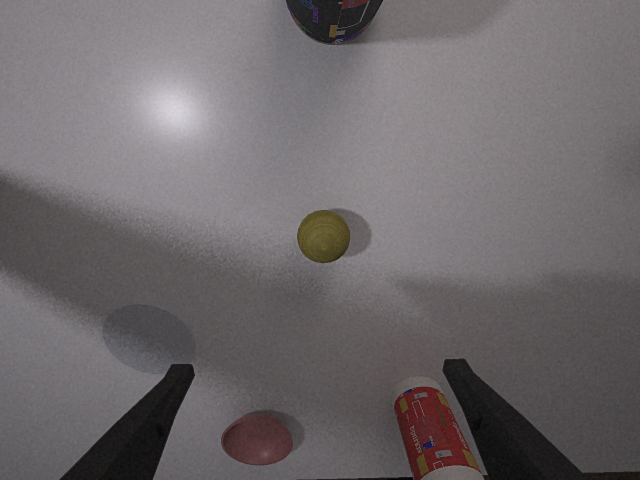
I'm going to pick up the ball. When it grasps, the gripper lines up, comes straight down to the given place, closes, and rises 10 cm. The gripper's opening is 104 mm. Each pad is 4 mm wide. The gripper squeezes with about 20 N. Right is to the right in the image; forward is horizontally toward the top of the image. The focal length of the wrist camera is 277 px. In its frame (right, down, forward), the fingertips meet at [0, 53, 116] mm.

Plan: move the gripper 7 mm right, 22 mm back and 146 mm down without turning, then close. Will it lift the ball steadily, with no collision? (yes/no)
no

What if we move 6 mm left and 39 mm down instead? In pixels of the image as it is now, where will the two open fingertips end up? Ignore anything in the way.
[212, 311] and [401, 308]

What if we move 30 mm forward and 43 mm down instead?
[217, 258] and [417, 255]

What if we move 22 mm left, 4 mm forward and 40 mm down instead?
[182, 304] and [372, 301]
